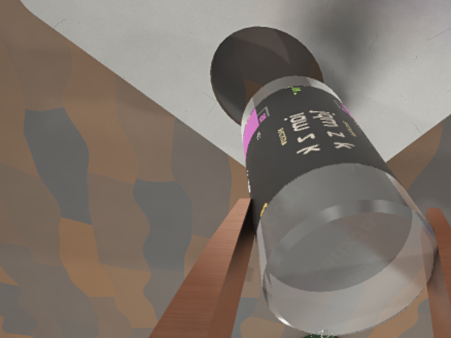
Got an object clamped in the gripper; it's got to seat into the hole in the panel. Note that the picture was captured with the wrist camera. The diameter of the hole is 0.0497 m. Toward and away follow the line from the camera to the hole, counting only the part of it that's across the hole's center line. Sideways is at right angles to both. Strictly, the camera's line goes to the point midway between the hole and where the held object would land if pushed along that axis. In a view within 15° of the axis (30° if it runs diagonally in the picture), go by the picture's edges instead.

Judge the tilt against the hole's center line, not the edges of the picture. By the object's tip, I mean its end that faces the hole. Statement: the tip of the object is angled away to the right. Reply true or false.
false
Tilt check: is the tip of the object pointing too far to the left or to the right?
left
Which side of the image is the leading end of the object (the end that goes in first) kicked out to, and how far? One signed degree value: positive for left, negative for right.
13°
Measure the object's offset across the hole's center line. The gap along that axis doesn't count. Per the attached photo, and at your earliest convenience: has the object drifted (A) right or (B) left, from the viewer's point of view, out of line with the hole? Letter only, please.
A
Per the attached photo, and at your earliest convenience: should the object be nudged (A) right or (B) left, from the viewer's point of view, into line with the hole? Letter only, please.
B
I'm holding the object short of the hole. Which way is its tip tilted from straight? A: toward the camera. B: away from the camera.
B
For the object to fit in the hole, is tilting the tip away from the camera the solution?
No
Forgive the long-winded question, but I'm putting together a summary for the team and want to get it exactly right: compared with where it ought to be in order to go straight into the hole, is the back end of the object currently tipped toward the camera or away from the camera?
Toward
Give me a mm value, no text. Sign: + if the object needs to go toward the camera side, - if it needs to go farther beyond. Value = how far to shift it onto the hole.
7.2
